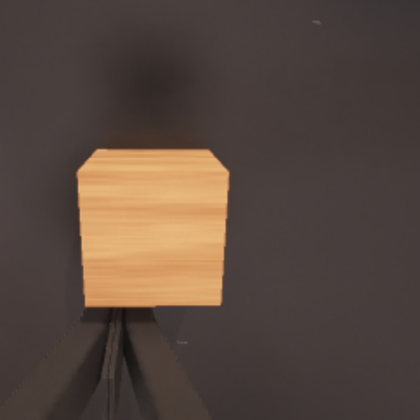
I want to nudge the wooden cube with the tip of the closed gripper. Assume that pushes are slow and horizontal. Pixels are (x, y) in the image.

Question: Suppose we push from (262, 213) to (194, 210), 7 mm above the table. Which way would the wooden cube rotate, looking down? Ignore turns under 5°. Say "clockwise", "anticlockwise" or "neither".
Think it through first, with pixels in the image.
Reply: In the image, it goes mostly left.
The center of mass is at (153, 220). Projected to the push's height, it's at (153, 210).
The push's line passes through the center of mass.
Pushing left, through the center of mass, slides it with almost no turn.
Answer: neither
